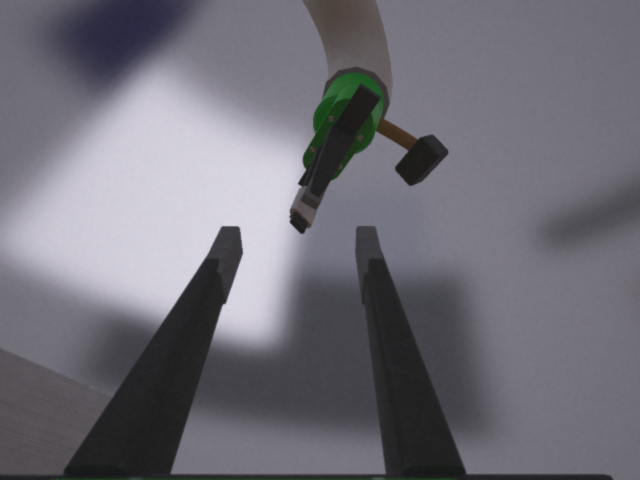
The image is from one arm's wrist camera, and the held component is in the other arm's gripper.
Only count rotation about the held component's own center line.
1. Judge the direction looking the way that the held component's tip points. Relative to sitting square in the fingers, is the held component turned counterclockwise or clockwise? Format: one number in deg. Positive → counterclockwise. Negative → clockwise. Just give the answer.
22

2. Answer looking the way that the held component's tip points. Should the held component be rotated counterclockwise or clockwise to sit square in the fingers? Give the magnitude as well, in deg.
Clockwise, 22°

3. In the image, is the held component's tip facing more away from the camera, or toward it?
Toward
